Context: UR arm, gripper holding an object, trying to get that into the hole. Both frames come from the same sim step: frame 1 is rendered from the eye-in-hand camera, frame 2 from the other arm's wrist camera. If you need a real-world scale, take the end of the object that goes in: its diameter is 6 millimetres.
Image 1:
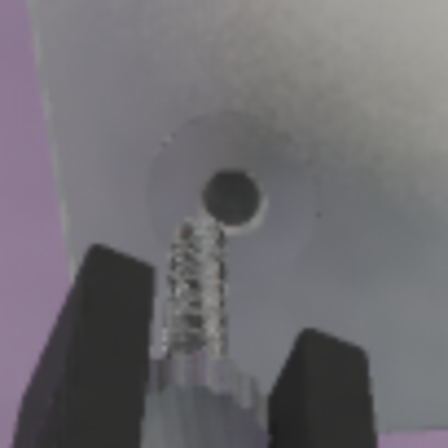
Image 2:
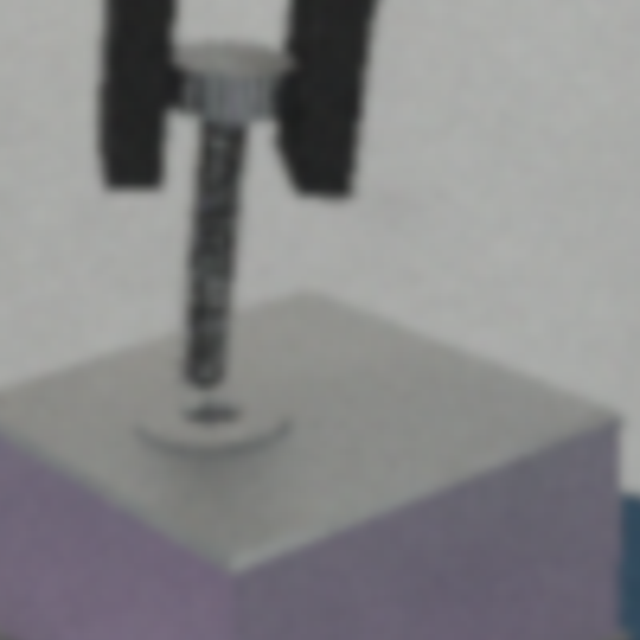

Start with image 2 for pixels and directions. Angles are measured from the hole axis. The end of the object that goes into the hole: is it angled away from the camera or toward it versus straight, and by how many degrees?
Away from the camera, 1.9°

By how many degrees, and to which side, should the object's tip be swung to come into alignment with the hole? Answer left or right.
7.9 degrees, right

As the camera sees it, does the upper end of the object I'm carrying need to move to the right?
No

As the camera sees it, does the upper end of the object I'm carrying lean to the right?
Yes

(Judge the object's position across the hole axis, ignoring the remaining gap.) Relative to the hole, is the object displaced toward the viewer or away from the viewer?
Toward the viewer

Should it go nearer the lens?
No

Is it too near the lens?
Yes

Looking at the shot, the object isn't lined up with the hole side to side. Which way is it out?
Left

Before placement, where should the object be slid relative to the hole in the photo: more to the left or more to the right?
It should be slid more to the right.

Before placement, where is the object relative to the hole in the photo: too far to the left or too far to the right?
It's too far to the left.
